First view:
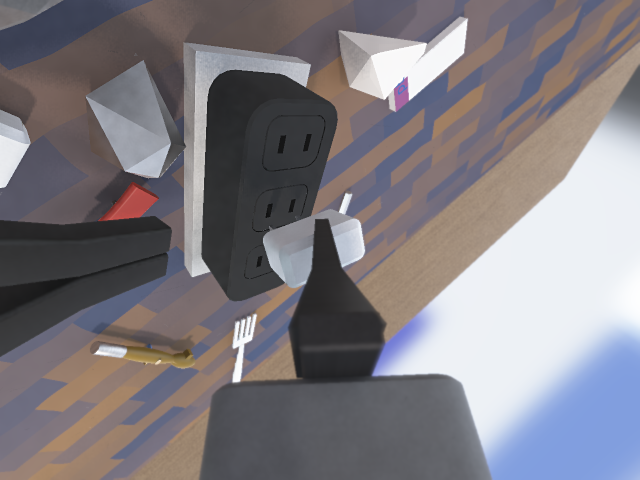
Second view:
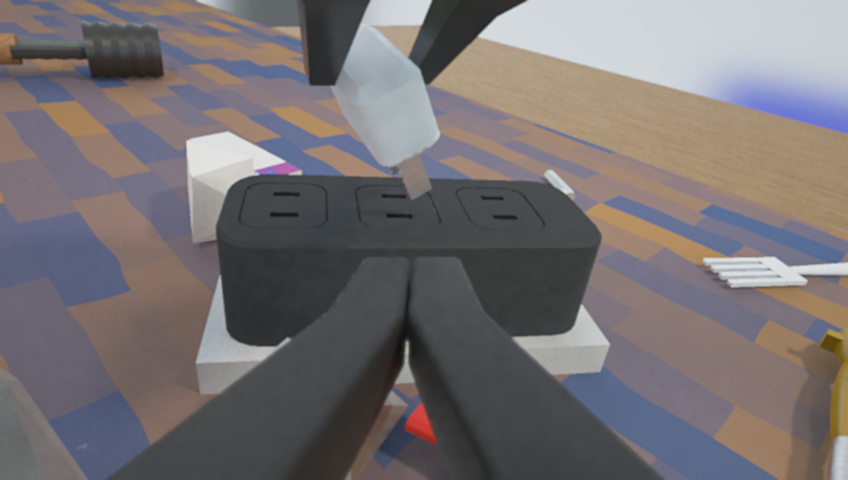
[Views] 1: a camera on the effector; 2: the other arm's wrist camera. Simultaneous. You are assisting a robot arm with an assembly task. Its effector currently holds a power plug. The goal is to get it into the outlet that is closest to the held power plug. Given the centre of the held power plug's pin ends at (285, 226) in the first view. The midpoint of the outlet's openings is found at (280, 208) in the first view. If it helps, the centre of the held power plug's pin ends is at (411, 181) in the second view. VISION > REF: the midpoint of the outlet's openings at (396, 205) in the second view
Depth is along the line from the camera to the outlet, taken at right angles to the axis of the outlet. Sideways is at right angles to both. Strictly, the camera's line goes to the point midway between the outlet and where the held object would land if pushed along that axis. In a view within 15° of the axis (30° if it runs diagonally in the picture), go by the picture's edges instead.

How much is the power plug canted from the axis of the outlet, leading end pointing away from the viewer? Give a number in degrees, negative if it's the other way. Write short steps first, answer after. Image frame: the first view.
If it were straight, the power plug would be seen about 53° from end-on
It's seen about 25° from end-on
Its back end leans 53 - 25 = 28° toward the viewer, so its leading end points away from the viewer
Answer: 28
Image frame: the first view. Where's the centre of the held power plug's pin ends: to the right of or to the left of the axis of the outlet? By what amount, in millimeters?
Left, 4.4 mm
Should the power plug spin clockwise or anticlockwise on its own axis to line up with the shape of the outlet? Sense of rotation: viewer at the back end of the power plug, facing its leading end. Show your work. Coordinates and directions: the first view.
Across its leading end, its midline runs from (270, 232) to (299, 221)
Matched to the outlet, that would run from (269, 228) to (300, 225)
So it's rolled about 14° anticlockwise
Answer: Clockwise
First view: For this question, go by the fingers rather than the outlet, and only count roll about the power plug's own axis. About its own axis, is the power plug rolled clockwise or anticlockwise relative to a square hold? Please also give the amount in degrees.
Clockwise, 3°
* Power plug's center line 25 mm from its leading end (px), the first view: (309, 242)
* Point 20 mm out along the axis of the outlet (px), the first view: (306, 234)
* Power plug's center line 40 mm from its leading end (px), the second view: (360, 52)
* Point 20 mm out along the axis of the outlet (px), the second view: (402, 139)
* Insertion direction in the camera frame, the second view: [-0.11, 0.86, 0.49]
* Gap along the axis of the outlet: 9.2 mm
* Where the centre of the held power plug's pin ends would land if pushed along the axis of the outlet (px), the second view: (408, 210)
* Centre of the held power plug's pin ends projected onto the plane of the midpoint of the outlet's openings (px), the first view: (274, 214)
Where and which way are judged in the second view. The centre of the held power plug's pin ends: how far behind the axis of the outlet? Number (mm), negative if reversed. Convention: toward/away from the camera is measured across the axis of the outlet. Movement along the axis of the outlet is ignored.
-2.6
